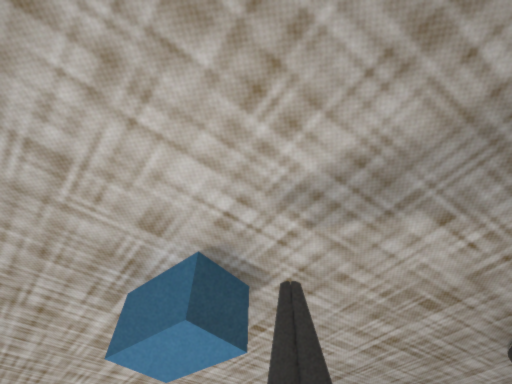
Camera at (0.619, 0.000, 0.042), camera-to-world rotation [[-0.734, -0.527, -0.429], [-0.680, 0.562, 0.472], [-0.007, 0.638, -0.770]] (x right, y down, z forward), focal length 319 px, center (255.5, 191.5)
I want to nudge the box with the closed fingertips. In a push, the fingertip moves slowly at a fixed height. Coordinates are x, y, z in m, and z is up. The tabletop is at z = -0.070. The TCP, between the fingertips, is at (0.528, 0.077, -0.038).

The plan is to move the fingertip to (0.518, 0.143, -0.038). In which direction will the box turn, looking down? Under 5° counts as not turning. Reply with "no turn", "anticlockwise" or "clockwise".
clockwise

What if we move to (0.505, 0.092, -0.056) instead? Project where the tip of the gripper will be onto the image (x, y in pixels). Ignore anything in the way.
(297, 285)

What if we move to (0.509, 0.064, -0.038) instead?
(343, 289)

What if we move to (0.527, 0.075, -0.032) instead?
(296, 295)

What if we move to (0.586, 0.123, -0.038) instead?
(115, 276)

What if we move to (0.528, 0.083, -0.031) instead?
(281, 304)

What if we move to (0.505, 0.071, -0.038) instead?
(334, 300)

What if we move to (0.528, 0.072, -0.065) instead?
(293, 232)
